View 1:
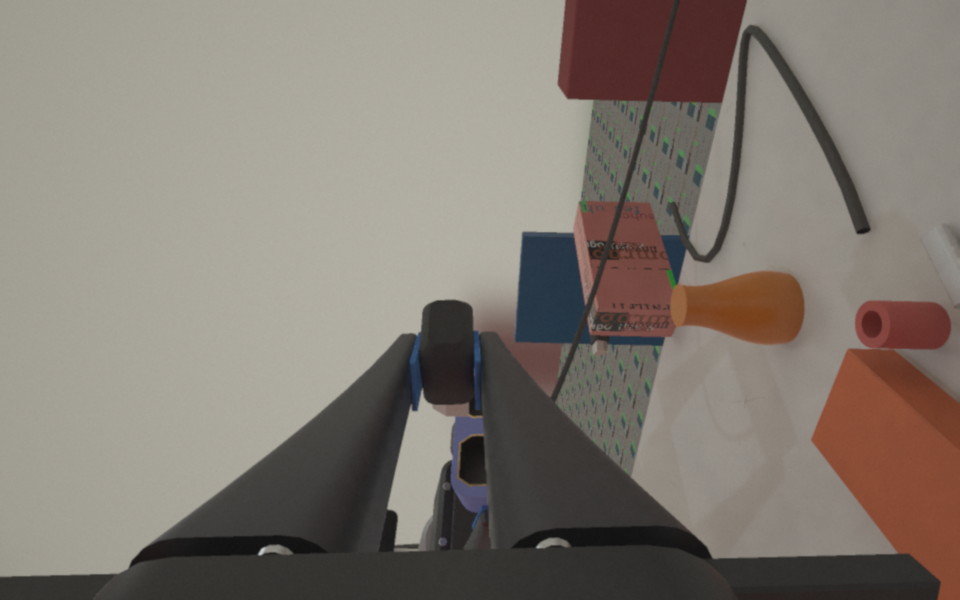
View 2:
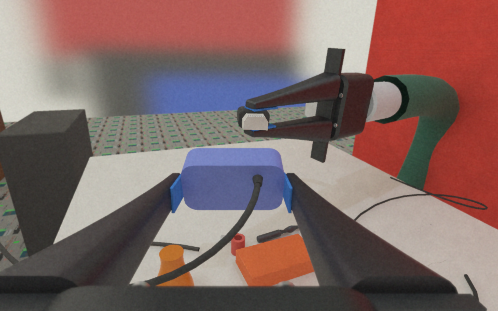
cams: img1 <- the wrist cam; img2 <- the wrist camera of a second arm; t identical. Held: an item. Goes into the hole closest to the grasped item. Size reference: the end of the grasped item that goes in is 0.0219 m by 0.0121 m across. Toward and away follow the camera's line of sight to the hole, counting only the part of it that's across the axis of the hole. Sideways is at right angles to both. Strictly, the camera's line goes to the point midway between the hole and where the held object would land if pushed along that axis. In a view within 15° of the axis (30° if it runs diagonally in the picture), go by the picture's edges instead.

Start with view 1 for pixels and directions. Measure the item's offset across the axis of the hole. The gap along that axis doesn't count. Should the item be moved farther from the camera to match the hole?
Yes
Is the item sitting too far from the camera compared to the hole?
No
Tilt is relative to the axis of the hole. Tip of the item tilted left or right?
Left
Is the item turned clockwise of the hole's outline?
No.
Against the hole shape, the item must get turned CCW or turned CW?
CW
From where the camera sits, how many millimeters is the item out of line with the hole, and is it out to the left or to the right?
3.3 mm, to the right
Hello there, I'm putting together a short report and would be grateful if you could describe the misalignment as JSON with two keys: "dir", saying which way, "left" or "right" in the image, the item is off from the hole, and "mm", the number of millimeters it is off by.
{"dir": "right", "mm": 3.3}
